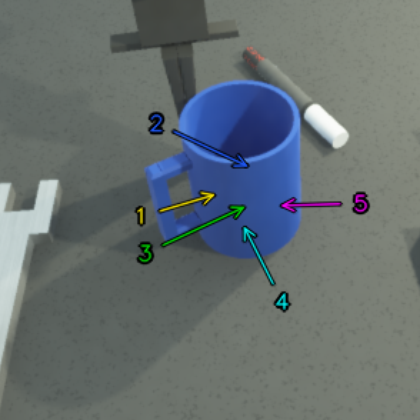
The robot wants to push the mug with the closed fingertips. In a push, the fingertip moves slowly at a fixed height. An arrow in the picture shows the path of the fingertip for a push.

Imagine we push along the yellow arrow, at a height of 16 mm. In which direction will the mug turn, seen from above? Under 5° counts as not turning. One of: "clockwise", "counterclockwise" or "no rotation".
clockwise

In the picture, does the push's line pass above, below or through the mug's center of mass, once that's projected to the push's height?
Above it

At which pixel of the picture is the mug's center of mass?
(237, 181)

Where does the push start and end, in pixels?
From (159, 211) to (213, 195)
